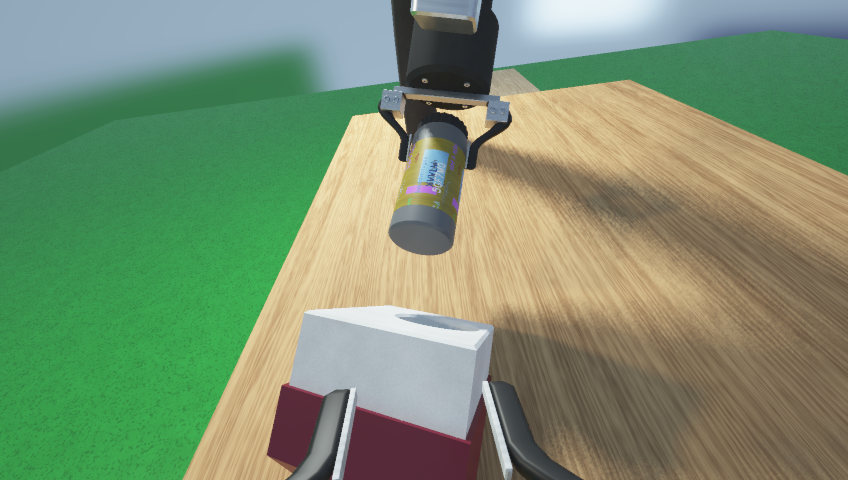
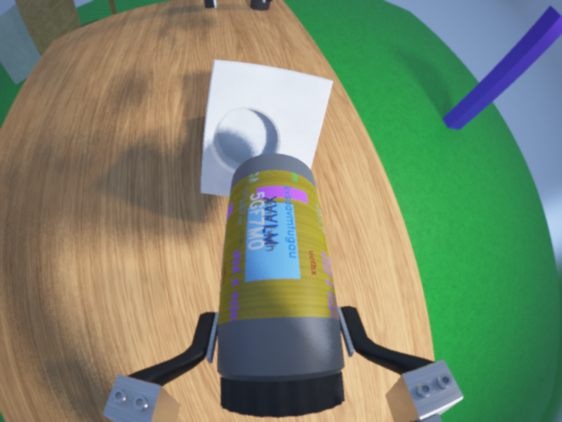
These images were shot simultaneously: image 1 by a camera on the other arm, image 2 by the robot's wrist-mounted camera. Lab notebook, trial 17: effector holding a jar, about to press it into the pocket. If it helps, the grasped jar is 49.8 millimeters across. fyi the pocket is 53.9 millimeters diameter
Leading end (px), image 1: (420, 241)
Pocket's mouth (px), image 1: (437, 321)
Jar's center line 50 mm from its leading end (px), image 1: (431, 188)
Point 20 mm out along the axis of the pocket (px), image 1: (441, 291)
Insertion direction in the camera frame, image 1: [-0.16, 0.98, -0.14]
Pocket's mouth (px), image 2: (244, 142)
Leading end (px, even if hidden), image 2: (273, 184)
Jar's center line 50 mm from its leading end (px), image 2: (275, 259)
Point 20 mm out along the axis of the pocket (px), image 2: (241, 148)
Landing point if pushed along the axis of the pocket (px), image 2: (272, 157)
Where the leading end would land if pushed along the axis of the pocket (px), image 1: (408, 314)
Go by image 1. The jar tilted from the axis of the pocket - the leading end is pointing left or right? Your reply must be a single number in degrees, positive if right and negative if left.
-1
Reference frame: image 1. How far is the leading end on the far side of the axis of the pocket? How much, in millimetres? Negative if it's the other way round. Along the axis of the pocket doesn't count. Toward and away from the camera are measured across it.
15
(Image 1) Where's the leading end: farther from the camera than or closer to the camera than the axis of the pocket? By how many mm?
Farther, 15 mm
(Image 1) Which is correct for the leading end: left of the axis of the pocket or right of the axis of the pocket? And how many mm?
Left, 21 mm
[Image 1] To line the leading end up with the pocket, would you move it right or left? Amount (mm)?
Right, 21 mm
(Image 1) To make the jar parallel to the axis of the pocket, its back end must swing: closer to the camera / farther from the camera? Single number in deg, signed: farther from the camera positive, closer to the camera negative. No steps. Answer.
-21
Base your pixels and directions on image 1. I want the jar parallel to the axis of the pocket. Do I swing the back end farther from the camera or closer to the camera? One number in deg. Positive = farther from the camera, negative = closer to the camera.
-21
